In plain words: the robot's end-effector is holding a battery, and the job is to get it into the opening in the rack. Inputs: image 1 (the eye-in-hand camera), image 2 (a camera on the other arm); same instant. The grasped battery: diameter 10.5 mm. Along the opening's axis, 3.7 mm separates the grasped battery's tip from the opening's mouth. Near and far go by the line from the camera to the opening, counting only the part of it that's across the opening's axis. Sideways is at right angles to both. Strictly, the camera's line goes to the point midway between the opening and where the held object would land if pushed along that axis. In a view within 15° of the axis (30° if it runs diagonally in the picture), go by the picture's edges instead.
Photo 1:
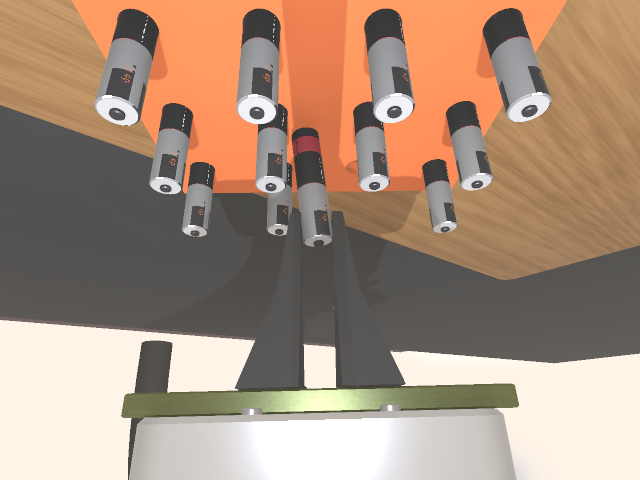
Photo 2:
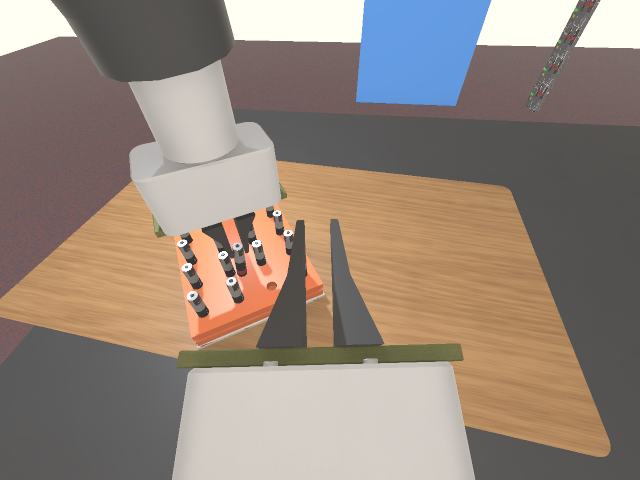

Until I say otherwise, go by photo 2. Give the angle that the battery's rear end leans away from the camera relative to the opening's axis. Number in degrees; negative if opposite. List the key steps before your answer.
Tip at [242, 272]
30 mm back along its center line: [239, 255]
If it were straight, that would be at [235, 255]
The difference has a component of 1.2 px toward the camera
At about 0.75 px/mm, that's 1.2 / 0.75 = 1.6 mm
Its rear end leans asin(1.6 / 30) = 3° that way, so its tip points away from the camera
=> -3
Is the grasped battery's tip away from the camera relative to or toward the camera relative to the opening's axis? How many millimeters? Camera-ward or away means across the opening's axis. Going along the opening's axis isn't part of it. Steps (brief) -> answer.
Photo 2: tip at [242, 272], opening at [271, 286]
Photo 1: tip at [304, 135], opening at [357, 167]
Let g be the gap along the axis, d the offset away from photo 2's camera, and s the offset to the right in photo 2
s ≈ -24.9 mm
In photo 2 it looks 21.6 mm out along the axis: 0.57 g + 0.82 d + 0.06 s = 21.6
In photo 1 it looks -14.0 mm out along the axis: 0.82 g - 0.56 d + 0.12 s = -14.0
Solving: g = 3.9 mm, d = 25.4 mm
=> Away, 25.4 mm
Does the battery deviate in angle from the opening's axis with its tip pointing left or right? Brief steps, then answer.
Tip at [242, 272]
30 mm back along its center line: [239, 255]
If it were straight, that would be at [235, 255]
The difference has a component of 3.2 px right
At about 1.05 px/mm, that's 3.2 / 1.05 = 3.0 mm
Its rear end leans asin(3.0 / 30) = 6° that way, so its tip points left
=> Left
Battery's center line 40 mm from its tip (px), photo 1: [317, 230]
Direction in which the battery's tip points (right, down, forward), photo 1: [-0.12, -0.93, 0.35]
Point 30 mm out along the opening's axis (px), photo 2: [267, 268]
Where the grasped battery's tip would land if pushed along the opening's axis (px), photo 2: [242, 274]
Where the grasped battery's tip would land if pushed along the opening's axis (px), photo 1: [304, 127]
